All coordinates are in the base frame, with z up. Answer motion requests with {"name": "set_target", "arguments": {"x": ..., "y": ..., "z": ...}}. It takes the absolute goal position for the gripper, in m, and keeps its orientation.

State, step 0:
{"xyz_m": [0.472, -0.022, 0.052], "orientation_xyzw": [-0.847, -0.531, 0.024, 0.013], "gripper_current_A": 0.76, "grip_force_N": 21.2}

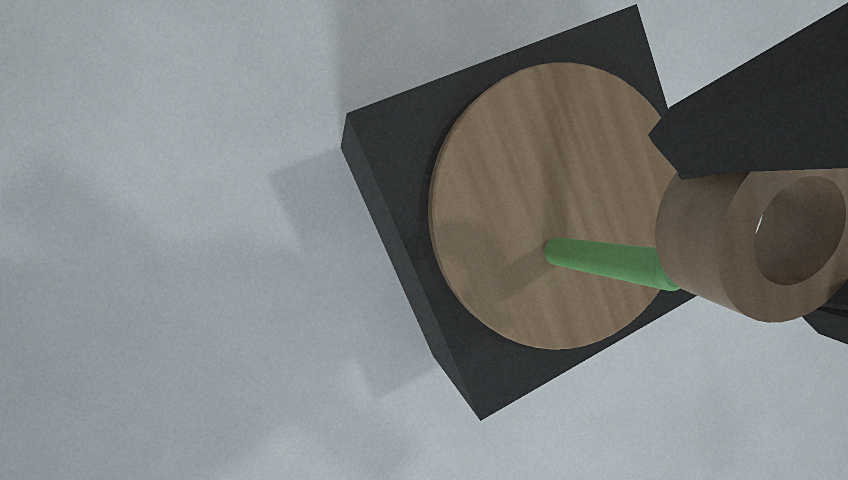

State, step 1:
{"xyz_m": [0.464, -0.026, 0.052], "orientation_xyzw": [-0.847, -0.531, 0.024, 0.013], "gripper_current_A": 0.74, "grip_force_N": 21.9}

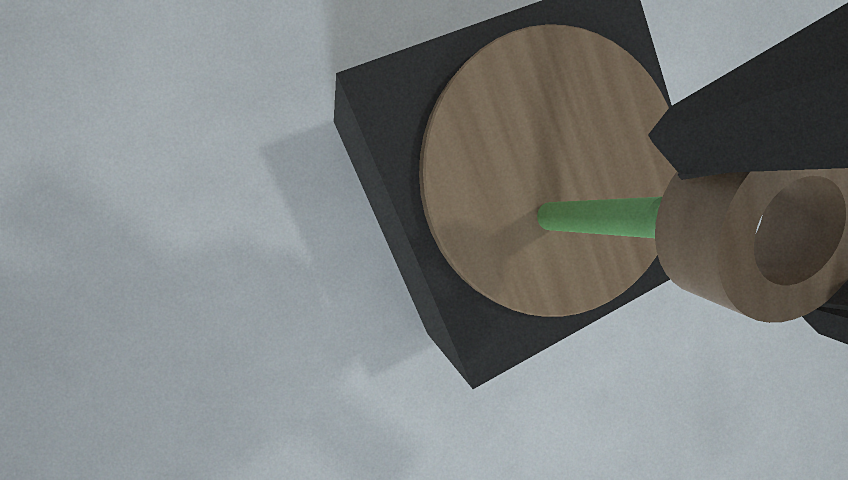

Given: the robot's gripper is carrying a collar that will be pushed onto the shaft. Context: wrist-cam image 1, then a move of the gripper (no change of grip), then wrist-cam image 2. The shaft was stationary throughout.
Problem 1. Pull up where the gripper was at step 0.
[0.472, -0.022, 0.052]
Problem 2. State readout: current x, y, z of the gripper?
[0.464, -0.026, 0.052]
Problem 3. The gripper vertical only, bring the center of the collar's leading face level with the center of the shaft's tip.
{"name": "set_target", "arguments": {"x": 0.464, "y": -0.026, "z": 0.042}}
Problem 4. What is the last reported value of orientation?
[-0.847, -0.531, 0.024, 0.013]
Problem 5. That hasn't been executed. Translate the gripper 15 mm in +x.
{"name": "set_target", "arguments": {"x": 0.479, "y": -0.026, "z": 0.052}}
